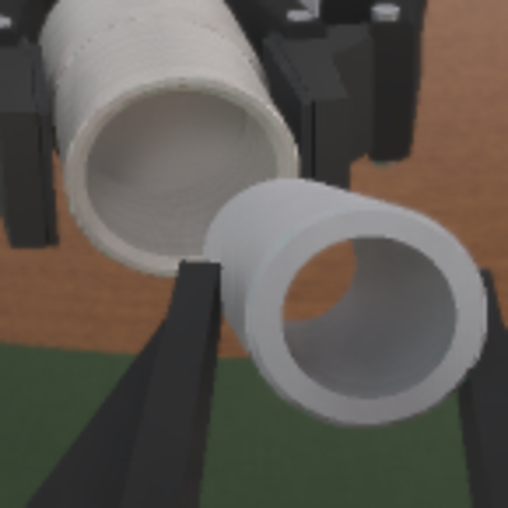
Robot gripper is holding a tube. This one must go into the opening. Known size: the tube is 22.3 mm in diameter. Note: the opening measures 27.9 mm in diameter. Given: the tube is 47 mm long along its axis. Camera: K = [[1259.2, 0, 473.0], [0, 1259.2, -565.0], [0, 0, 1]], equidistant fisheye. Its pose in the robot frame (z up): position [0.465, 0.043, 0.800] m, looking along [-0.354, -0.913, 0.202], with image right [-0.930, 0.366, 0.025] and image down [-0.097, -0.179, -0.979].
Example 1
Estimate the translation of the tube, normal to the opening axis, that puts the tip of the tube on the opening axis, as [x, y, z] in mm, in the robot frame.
[9.4, 0.0, -0.3]
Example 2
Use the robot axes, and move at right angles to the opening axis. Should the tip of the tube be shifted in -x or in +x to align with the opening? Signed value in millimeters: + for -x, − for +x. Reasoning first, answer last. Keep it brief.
Move right ≈ -8.9 mm, along [-0.94, 0.03, 0.34]
Move away from the camera ≈ -2.9 mm, along [-0.34, -0.07, -0.94]
x: -8.9 × -0.94 + -2.9 × -0.34 = 9.4 mm
So: -9.4
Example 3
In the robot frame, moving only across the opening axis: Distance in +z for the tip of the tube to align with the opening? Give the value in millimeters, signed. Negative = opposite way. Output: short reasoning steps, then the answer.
Move right ≈ -8.9 mm, along [-0.94, 0.03, 0.34]
Move away from the camera ≈ -2.9 mm, along [-0.34, -0.07, -0.94]
z: -8.9 × 0.34 + -2.9 × -0.94 = -0.3 mm
So: -0.3
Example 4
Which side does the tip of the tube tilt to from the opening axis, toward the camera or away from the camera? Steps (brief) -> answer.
Tip at (291, 261)
30 mm back along its center line: (335, 293)
If it were straight, that would be at (361, 392)
The difference has a component of 87.4 px toward the camera
At about 7.26 px/mm, that's 87.4 / 7.26 = 12.0 mm
Its back end leans asin(12.0 / 30) = 24° that way, so its tip points away from the camera
So: away
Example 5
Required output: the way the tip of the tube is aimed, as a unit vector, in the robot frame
[-0.08, -0.94, -0.33]
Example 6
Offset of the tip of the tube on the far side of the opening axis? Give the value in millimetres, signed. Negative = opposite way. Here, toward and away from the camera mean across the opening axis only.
2.9
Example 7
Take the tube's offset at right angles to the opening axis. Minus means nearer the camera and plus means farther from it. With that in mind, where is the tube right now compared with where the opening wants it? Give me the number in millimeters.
+2.9 mm
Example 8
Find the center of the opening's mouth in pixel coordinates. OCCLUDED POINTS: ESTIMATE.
(184, 181)
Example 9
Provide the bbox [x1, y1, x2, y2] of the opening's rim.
[86, 95, 279, 261]
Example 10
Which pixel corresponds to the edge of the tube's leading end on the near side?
(254, 184)
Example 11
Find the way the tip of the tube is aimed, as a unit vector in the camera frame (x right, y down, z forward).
[-0.28, 0.50, 0.82]
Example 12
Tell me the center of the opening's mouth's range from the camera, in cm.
18.9 cm
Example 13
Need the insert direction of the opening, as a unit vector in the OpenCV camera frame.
[-0.36, 0.11, 0.93]
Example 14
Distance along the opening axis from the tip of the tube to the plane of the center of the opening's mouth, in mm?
25.6 mm
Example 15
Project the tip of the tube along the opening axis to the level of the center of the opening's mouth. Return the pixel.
(249, 176)
